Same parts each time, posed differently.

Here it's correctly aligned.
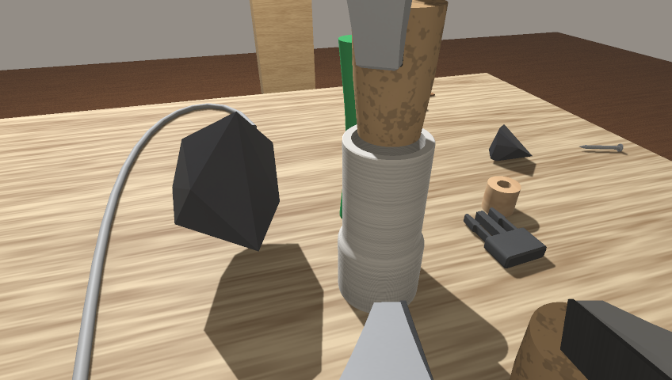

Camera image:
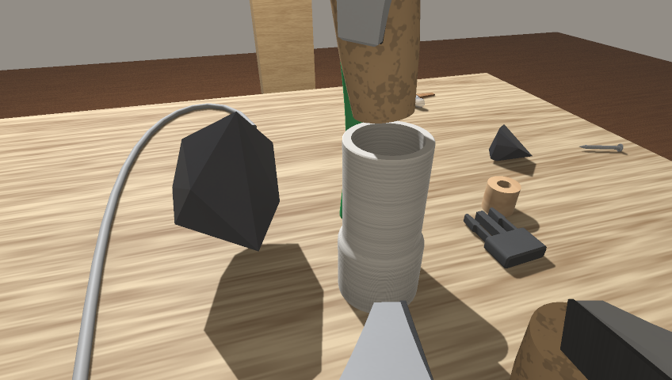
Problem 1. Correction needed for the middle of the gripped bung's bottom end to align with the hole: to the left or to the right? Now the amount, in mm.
Right, 2.6 mm
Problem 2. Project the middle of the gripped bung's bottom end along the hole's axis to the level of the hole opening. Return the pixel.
x=382, y=131
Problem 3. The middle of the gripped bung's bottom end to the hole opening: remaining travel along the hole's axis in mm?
8.0 mm

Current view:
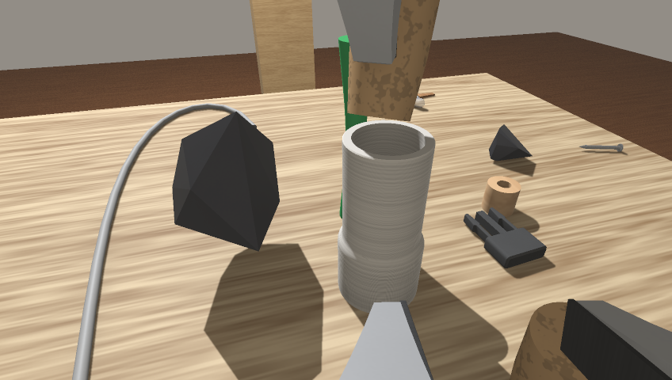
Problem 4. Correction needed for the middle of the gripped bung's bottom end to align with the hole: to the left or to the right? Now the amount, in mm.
Right, 4.2 mm
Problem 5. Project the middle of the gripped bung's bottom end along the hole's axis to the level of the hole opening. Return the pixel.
x=377, y=136
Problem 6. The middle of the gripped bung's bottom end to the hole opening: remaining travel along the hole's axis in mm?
7.8 mm

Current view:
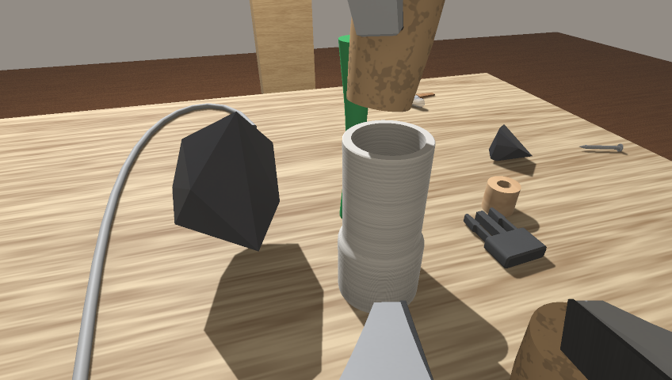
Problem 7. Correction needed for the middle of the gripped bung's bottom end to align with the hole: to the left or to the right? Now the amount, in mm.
Right, 4.6 mm
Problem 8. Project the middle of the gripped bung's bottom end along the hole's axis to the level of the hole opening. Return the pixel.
x=376, y=136
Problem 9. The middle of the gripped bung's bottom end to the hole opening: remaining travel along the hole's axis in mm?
13.6 mm

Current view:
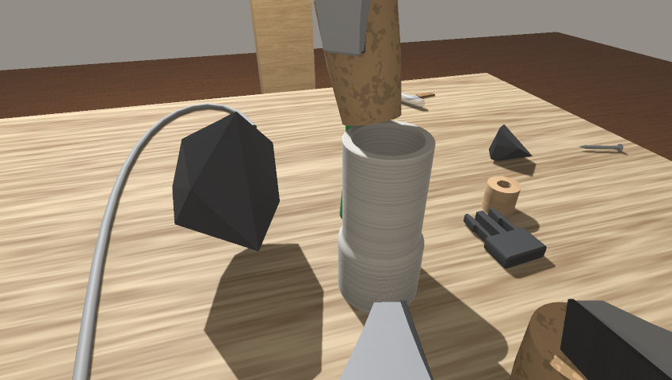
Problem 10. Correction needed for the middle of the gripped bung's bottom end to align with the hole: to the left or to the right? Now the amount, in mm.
Right, 7.1 mm
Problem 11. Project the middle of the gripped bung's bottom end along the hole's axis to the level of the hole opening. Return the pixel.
x=371, y=126
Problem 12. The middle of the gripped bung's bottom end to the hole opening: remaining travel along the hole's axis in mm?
3.5 mm
